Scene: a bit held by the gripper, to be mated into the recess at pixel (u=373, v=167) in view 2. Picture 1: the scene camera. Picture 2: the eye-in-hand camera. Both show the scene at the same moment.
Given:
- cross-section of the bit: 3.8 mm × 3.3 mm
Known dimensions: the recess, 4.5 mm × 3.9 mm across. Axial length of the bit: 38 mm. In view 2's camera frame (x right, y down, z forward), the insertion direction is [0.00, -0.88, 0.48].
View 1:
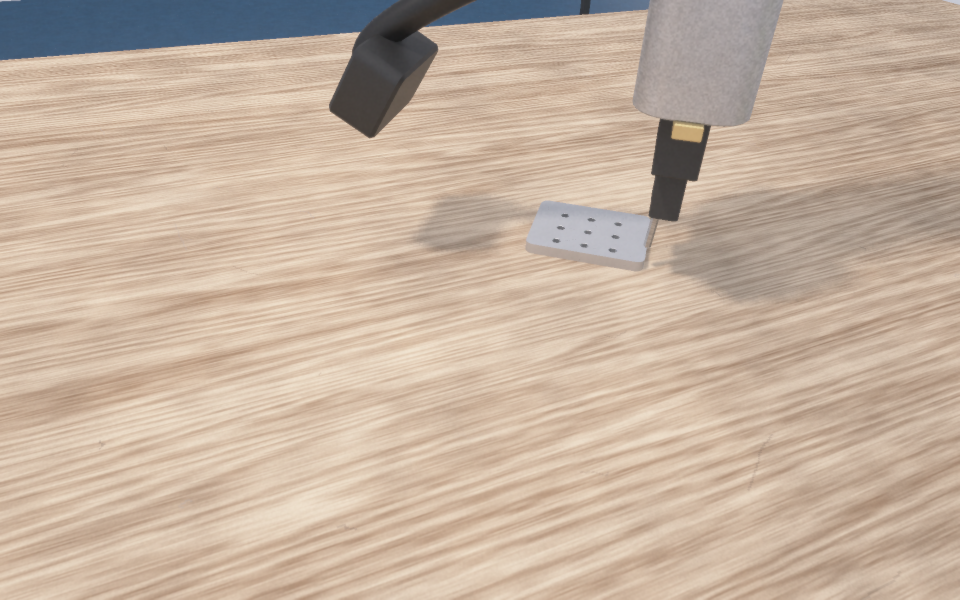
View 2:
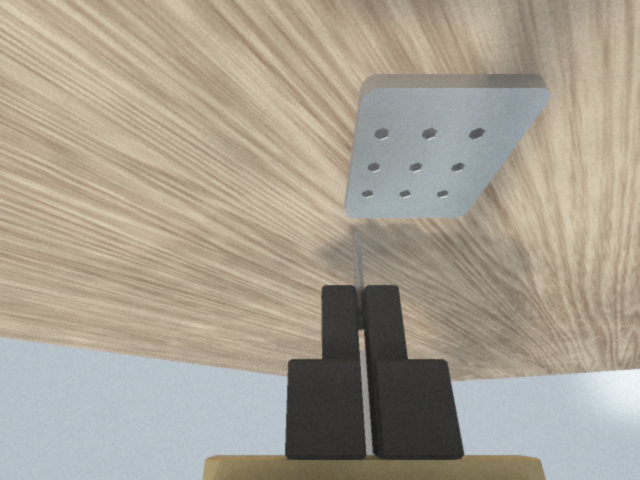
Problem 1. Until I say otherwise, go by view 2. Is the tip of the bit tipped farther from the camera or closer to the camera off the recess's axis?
closer
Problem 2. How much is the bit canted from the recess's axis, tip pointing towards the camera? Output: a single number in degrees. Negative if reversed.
+4
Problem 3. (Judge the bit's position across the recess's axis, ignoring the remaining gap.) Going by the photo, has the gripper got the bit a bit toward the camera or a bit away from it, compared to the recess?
A bit away from the camera, 30 mm.
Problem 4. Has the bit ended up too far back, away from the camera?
Yes
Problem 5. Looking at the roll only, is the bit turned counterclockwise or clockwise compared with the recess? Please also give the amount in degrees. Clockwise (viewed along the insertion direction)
Hard to tell from this view: probably between 13° clockwise and 18° counterclockwise. A closer look or another angle would help.
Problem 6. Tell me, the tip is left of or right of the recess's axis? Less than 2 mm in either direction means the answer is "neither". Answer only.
left
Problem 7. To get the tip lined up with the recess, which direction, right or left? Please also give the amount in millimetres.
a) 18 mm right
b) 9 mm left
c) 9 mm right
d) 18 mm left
c
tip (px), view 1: [646, 246]
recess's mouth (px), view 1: [584, 245]
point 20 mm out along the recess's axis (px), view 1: [589, 211]
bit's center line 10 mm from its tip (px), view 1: [652, 229]
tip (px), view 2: [355, 233]
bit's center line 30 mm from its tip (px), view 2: [360, 307]
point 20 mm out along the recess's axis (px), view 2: [379, 218]
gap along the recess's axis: 7 mm
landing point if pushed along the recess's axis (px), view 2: [354, 217]
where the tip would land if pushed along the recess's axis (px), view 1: [644, 258]
